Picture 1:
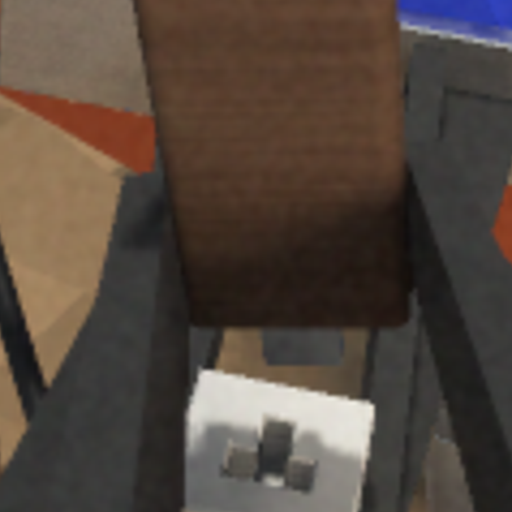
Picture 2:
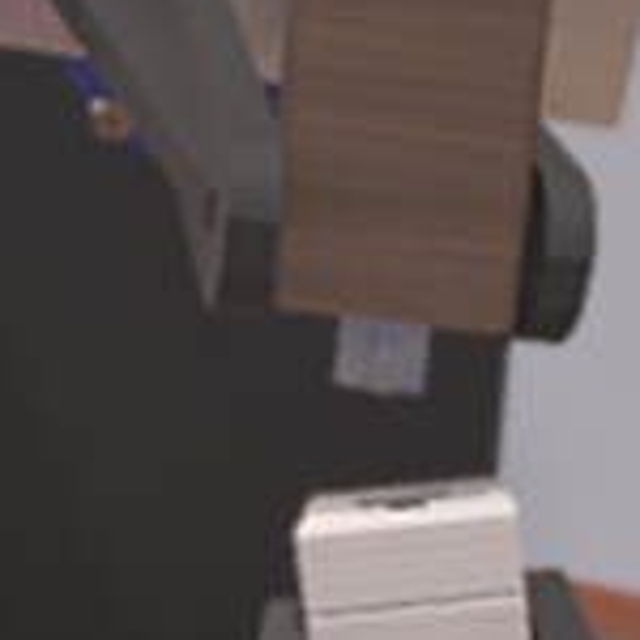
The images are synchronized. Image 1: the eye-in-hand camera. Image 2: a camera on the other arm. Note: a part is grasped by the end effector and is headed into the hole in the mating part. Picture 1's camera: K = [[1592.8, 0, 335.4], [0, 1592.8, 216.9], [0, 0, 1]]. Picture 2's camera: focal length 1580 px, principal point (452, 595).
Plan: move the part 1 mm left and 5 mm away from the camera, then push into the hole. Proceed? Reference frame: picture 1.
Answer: No. That move goes the wrong way. Swing the part's back end 13° right, pivoting on its tip. Roll it 3° clockwise, as seen from its back end. Shift the part 1 mm left and 5 mm toward the camera. Then push it straight in.

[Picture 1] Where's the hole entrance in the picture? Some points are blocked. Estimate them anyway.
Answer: (273, 449)

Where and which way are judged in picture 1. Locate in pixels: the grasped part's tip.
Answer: (306, 339)

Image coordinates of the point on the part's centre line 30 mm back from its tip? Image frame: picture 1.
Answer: (274, 57)

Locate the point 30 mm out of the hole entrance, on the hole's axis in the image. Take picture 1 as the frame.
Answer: (320, 196)

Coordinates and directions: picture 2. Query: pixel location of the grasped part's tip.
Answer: (379, 389)

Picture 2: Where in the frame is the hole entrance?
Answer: (406, 502)

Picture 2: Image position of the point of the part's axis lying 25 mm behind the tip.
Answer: (413, 51)

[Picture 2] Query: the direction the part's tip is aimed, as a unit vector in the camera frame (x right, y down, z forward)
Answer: [-0.11, 0.97, 0.20]

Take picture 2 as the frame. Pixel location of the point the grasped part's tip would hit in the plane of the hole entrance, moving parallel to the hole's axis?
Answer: (393, 513)

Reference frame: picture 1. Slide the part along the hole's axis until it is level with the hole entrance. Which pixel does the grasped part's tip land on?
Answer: (292, 414)

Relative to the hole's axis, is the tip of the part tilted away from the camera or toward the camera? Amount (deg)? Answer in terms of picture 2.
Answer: 0°
